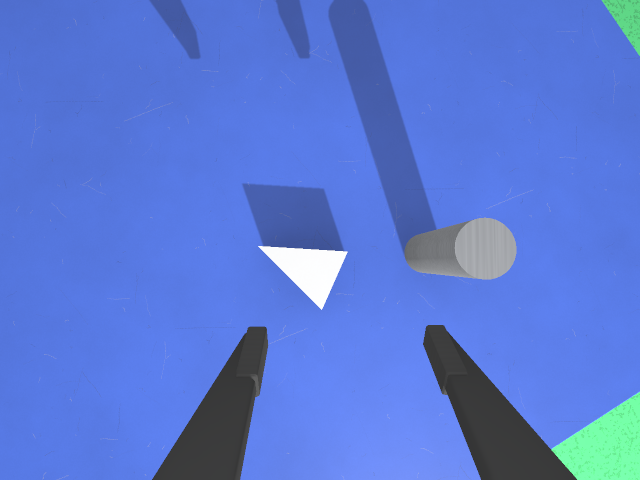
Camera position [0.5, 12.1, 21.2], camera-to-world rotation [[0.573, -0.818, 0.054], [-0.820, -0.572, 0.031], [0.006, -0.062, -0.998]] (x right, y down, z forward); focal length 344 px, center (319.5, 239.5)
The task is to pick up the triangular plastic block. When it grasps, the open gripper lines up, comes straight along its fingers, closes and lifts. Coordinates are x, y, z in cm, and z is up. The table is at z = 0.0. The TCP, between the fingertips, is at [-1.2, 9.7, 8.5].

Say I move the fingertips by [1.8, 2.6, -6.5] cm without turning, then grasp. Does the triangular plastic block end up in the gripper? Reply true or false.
false

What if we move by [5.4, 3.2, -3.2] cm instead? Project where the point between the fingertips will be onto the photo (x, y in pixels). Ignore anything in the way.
[350, 184]

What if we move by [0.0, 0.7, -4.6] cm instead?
[327, 307]

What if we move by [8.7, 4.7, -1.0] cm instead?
[369, 87]
